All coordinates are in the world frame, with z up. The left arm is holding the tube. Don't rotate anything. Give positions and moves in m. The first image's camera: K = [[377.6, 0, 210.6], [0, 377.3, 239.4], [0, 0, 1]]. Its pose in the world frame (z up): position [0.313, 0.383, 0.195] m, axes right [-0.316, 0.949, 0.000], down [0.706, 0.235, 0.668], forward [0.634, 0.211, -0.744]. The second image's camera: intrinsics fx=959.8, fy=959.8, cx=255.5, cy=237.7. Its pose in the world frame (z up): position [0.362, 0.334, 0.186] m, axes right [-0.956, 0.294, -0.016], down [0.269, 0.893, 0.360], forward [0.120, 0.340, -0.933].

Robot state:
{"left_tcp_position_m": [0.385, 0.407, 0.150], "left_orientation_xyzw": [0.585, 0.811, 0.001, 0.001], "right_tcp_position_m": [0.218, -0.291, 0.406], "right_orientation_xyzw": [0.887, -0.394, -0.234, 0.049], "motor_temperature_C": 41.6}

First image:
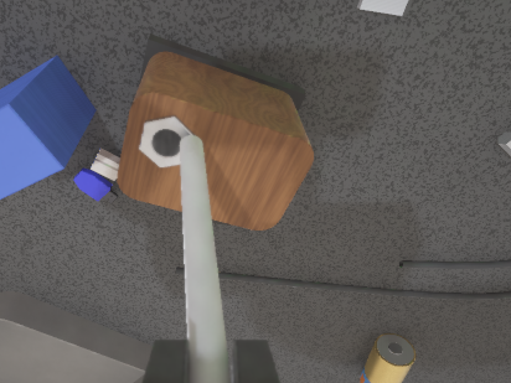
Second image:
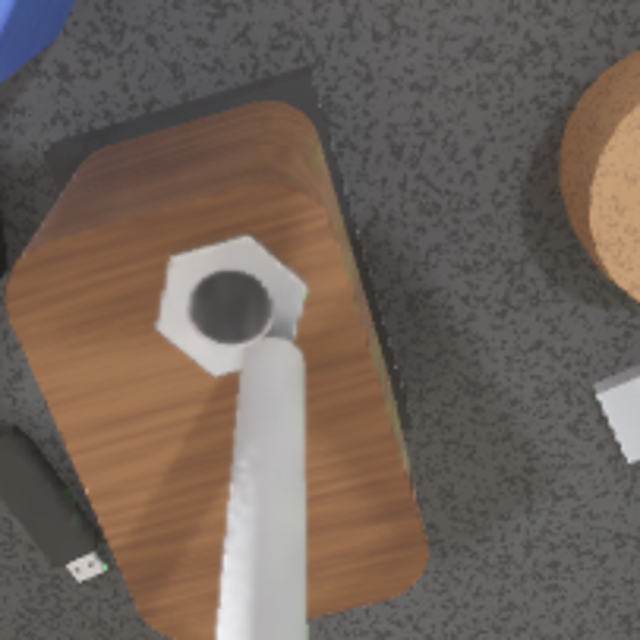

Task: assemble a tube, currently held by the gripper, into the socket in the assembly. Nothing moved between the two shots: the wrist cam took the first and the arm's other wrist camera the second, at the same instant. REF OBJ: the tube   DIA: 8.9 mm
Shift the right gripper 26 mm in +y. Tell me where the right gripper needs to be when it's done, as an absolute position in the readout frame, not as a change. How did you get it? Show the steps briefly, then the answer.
Now at [0.218, -0.291, 0.406]
Move by [0.000, 0.026, 0.000]
x: 0.218 + 0.000 = 0.218
y: -0.291 + 0.026 = -0.265
z: 0.406 + 0.000 = 0.406
Final answer: [0.218, -0.265, 0.406]
